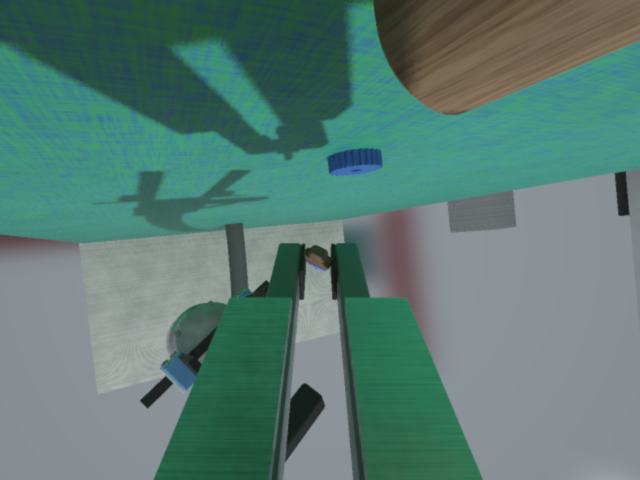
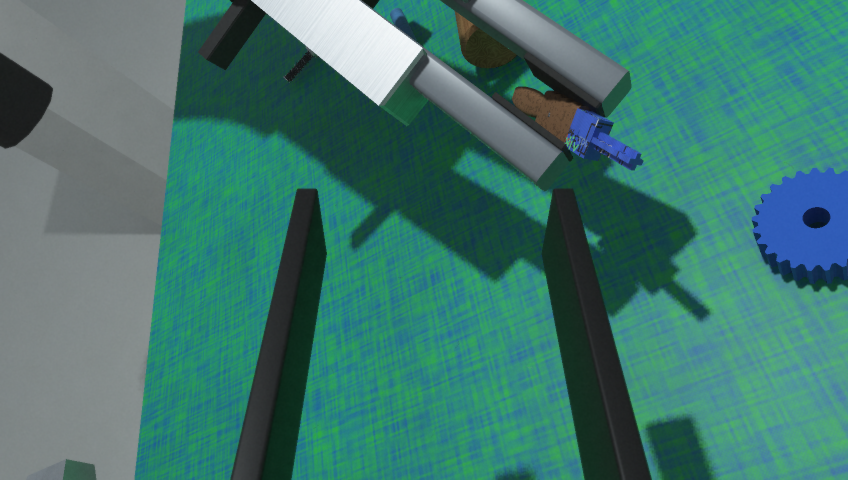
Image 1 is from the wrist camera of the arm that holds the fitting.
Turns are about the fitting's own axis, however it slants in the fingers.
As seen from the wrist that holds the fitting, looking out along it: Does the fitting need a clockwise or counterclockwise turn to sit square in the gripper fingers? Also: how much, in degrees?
counterclockwise, 25°

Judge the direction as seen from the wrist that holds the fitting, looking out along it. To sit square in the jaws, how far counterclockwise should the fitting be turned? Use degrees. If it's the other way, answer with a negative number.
+25

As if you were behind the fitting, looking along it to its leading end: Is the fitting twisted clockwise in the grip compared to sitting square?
yes

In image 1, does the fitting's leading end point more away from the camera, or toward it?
away

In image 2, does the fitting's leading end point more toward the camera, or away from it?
toward

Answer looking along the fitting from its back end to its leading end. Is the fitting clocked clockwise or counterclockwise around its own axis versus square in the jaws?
clockwise
